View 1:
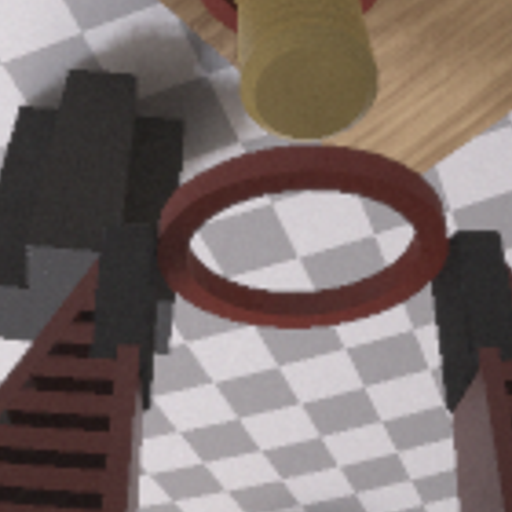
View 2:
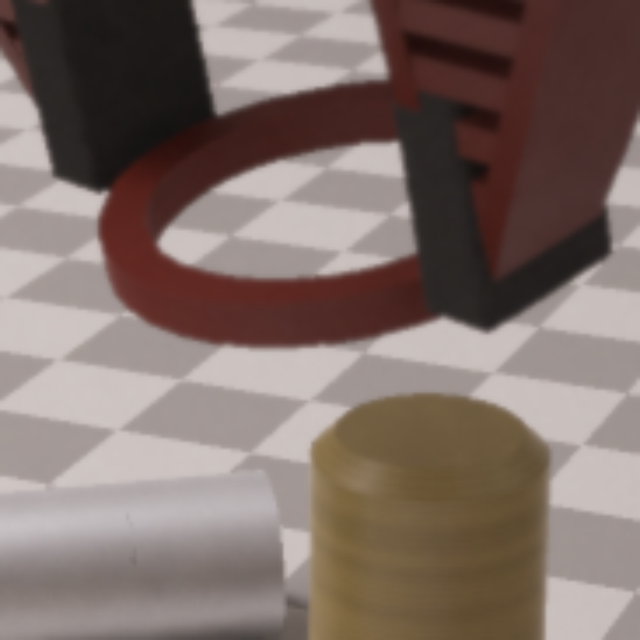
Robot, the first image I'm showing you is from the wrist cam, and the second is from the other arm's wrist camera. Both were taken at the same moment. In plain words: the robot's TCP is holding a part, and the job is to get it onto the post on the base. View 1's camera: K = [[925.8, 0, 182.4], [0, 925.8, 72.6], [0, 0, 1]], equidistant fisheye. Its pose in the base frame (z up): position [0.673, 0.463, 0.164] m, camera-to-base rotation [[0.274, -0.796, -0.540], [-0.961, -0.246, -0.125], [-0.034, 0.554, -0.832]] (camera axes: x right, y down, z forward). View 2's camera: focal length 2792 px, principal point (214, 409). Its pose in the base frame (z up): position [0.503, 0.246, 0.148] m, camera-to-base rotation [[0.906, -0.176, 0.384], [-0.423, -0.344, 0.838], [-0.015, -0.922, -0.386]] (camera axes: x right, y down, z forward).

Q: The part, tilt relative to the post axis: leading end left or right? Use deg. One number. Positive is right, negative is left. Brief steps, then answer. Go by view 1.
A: Leading end at (302, 233)
10 mm back along its center line: (305, 301)
If it were straight, that would be at (307, 290)
The difference has a component of 3.5 px left
At about 8.25 px/mm, that's 3.5 / 8.25 = 0.4 mm
Its tail end leans asin(0.4 / 10) = 2° that way, so its leading end points right
So: 2
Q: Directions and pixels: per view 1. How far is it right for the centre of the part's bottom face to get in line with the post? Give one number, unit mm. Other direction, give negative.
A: 3.3
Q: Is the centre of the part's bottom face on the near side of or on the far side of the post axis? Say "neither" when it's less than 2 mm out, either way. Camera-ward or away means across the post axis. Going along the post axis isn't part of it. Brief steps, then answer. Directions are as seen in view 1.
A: View 1: leading end at (302, 233), post at (310, 94)
View 2: leading end at (339, 229), post at (430, 429)
Let g be the gap along the axis, d the offset away from view 1's camera, and s the offset to the right in view 1
s ≈ -3.3 mm
In view 1 it looks 17.5 mm out along the axis: 0.58 g + 0.82 d + 0.02 s = 17.5
In view 2 it looks 15.6 mm out along the axis: 0.92 g - 0.32 d - 0.22 s = 15.6
Solving: g = 19.0 mm, d = 8.0 mm
So: Far side
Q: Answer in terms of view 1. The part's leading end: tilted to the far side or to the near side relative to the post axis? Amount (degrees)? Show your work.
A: If it were straight, the part would be seen about 44° from end-on
It's seen about 56° from end-on
Its tail end leans 56 - 44 = 12° to the far side, so its leading end points to the near side
So: Near side, 12 deg
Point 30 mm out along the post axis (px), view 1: (330, 246)
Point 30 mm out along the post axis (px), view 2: (436, 76)
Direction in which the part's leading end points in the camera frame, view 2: [0.18, 0.84, 0.50]
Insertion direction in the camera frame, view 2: [0.02, 0.92, 0.39]
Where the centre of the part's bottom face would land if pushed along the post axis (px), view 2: (339, 451)
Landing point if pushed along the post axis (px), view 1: (293, 143)
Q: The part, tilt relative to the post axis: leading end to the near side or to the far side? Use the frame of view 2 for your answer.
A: Far side
